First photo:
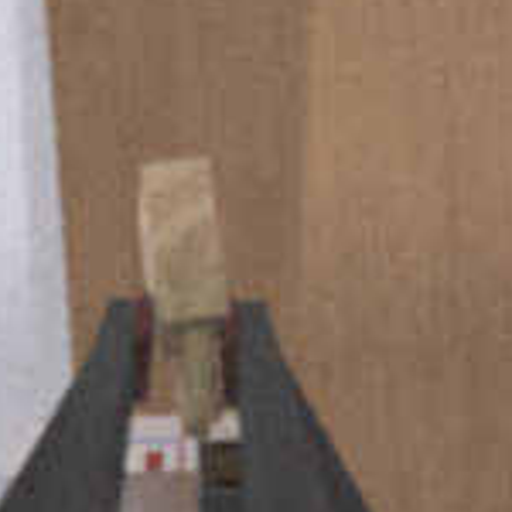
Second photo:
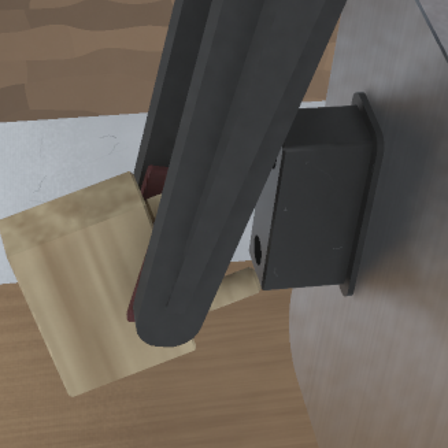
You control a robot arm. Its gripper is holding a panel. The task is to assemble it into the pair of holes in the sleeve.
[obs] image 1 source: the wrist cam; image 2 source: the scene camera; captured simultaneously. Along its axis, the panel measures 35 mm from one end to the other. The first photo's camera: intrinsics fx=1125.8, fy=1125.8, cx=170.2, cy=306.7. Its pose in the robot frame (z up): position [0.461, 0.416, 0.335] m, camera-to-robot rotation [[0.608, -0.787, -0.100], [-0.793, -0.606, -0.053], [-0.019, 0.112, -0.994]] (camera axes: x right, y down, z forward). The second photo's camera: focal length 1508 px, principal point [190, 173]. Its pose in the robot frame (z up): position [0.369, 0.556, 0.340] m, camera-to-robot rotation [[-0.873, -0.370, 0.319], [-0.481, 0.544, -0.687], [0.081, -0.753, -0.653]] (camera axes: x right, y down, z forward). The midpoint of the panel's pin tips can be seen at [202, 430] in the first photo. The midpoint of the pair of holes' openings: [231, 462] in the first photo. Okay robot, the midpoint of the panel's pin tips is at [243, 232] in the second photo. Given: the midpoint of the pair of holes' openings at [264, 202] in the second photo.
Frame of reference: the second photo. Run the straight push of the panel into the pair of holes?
No. Tilt the panel's rear end 17 deg toward the top of the picture and 8 deg to the near side, pivoting on its leading end. Twist it 5 deg clockwise, as seen from its rear end. Shift the panel 4 mm toward the top of the picture and 1 mm to the far side. Then slide it straight in.

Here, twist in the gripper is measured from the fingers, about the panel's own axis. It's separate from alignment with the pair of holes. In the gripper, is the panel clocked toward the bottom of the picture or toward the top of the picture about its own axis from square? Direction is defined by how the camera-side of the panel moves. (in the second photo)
Up
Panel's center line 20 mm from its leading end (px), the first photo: [183, 294]
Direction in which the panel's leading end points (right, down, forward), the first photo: [0.13, 0.97, -0.20]
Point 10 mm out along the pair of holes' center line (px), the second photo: [203, 207]
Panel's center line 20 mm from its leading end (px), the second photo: [124, 277]
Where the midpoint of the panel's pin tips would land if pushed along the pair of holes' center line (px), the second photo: [268, 230]
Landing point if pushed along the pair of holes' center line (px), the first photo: [203, 459]
